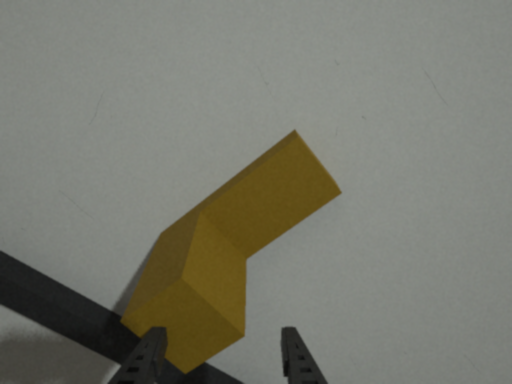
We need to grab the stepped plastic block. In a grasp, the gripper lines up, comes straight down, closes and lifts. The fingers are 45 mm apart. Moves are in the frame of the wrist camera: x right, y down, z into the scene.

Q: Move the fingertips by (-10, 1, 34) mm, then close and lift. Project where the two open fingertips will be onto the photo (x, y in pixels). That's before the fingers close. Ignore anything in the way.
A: (164, 310) and (256, 310)

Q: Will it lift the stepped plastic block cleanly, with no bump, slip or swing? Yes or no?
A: No
